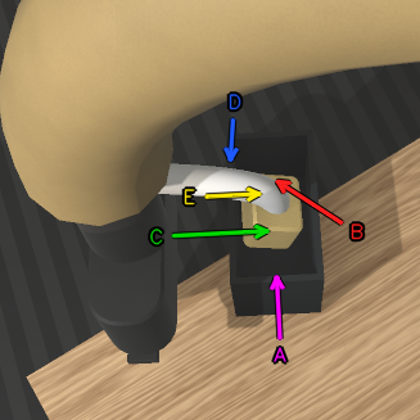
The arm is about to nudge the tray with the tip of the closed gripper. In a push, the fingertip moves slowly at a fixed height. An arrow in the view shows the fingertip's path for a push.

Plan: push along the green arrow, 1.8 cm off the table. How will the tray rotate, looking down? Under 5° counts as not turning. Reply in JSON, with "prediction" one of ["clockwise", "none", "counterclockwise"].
{"prediction": "none"}
